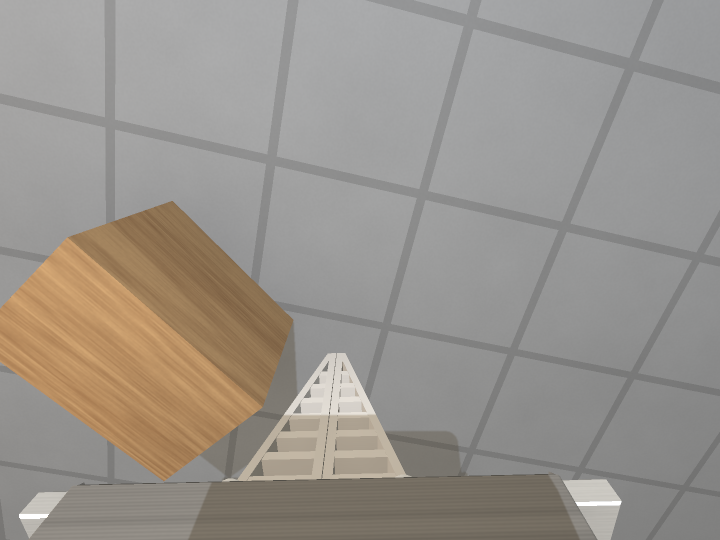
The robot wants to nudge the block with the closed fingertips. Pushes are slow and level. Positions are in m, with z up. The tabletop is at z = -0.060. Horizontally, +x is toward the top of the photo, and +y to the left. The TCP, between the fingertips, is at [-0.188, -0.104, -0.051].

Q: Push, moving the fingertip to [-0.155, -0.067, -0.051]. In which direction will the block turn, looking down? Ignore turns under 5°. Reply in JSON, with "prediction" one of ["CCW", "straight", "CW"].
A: {"prediction": "CCW"}
